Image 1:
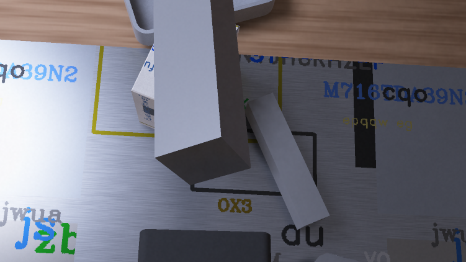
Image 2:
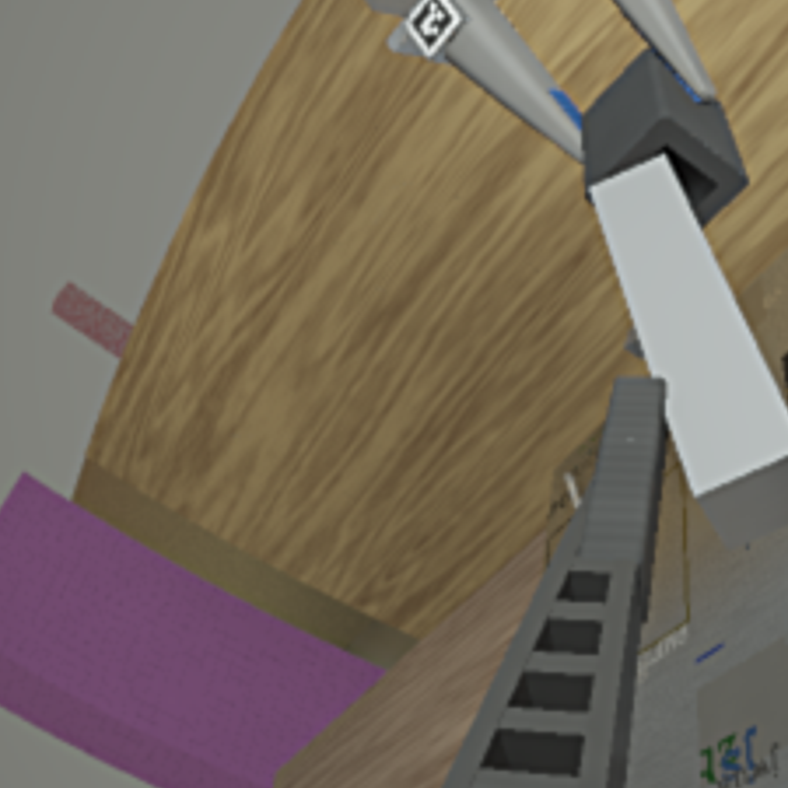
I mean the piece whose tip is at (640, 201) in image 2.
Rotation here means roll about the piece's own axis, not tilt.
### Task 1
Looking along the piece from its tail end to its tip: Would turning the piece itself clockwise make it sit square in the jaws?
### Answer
Yes
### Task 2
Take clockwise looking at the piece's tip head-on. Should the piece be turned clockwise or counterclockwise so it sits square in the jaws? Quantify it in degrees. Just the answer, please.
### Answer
Counterclockwise, 18°
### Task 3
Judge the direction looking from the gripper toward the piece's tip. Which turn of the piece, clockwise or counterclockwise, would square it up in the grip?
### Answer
Clockwise
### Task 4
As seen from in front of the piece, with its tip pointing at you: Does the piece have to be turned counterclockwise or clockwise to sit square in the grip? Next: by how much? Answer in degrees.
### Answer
Counterclockwise, 18°
